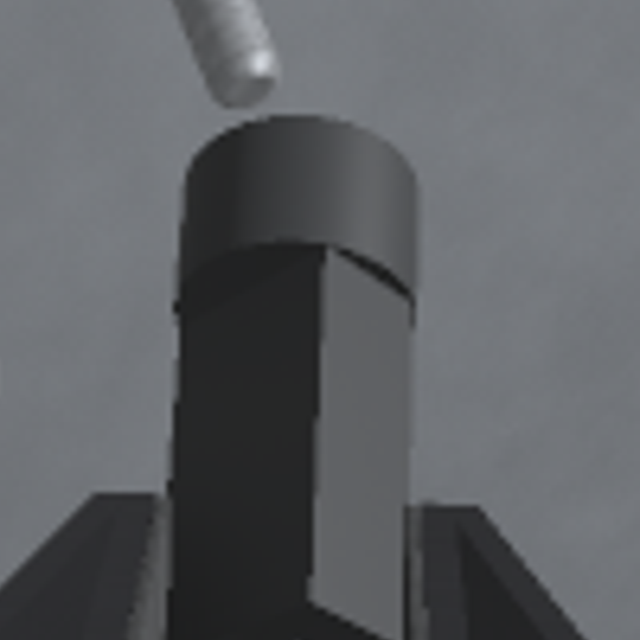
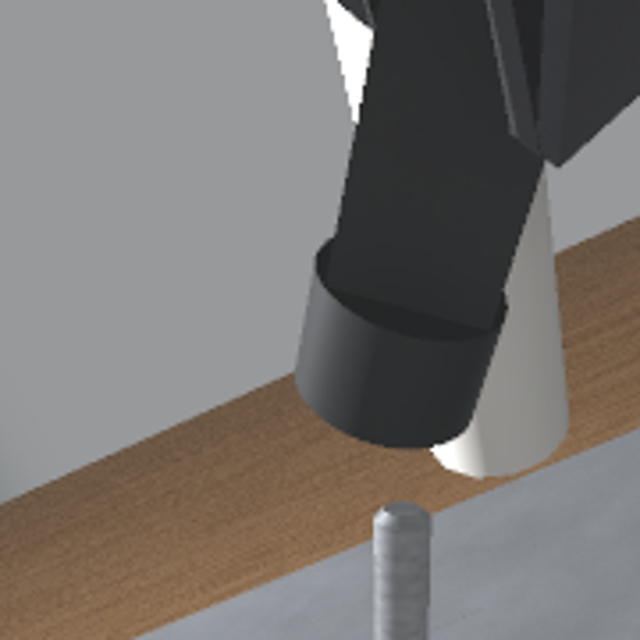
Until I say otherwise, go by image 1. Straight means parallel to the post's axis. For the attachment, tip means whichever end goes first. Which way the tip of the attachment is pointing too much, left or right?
It points too much to the right.

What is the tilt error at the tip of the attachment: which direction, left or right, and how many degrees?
Right, 20°

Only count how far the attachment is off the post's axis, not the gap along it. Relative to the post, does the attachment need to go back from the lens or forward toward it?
Back from the lens, 2.3 mm.

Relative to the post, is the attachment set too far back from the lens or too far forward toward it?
Too far forward toward the lens, 2.3 mm.

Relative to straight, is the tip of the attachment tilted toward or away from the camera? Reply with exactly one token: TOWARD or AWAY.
AWAY

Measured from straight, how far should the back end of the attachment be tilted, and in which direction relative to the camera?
7°, away from the camera
